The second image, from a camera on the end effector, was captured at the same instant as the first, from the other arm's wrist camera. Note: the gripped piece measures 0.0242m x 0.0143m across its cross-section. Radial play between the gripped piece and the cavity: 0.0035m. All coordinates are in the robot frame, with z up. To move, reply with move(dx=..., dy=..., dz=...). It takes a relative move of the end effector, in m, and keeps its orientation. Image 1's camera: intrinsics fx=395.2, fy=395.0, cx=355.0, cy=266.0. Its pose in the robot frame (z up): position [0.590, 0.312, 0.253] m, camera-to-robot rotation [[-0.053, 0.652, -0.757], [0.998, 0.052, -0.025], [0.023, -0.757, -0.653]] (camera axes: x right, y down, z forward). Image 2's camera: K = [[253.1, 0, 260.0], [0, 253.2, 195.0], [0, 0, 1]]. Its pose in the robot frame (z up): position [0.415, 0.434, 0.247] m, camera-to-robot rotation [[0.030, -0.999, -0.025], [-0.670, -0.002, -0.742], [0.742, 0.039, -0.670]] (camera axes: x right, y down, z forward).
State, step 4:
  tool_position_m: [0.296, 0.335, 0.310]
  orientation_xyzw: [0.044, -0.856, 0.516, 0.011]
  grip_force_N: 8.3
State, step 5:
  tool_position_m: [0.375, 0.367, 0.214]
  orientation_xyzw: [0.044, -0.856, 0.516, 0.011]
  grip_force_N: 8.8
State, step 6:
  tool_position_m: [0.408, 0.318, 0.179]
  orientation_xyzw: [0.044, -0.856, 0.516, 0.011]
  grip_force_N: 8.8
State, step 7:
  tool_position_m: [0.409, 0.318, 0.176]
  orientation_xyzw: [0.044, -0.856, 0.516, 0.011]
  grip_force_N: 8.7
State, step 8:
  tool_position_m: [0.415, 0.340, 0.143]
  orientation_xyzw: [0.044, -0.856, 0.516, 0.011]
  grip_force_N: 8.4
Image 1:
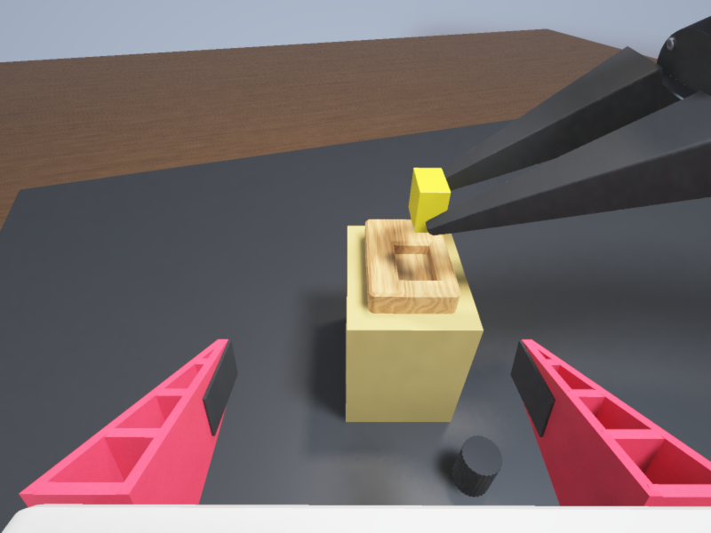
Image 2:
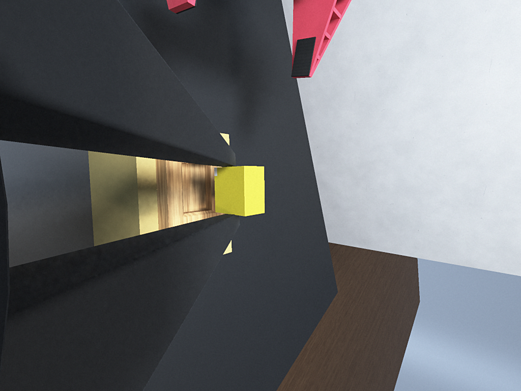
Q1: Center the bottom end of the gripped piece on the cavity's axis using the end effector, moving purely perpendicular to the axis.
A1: move(dx=0.000, dy=-0.002, dz=0.000)
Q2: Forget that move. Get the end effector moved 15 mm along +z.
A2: move(dx=0.000, dy=0.000, dz=0.015)
